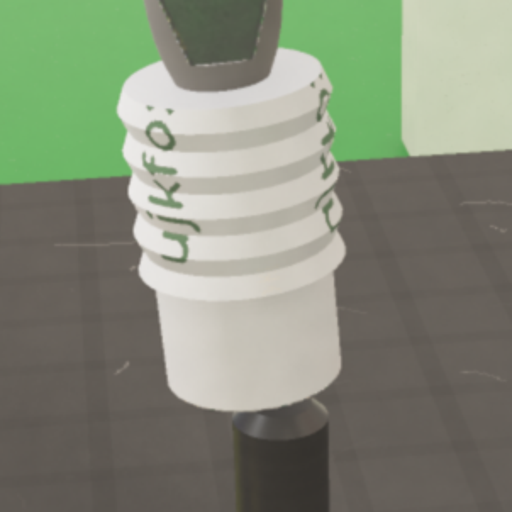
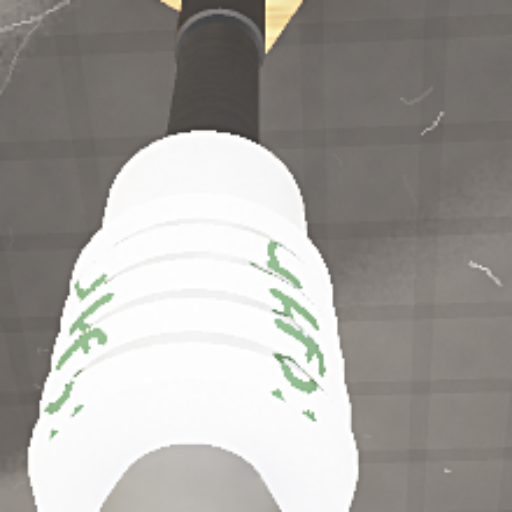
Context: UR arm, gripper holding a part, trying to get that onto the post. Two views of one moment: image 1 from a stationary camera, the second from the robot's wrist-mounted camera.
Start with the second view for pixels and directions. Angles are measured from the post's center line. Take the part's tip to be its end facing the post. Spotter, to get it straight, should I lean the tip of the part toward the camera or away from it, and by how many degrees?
Toward the camera, 3.8°
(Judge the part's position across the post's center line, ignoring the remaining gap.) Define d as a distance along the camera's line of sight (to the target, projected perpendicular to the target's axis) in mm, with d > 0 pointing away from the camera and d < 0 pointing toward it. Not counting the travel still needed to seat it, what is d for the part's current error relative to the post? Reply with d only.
-3.0
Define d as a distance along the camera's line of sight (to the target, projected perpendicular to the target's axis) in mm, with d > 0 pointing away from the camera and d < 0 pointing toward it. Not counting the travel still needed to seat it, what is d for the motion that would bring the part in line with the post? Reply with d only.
3.0
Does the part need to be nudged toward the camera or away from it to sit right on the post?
Away from it
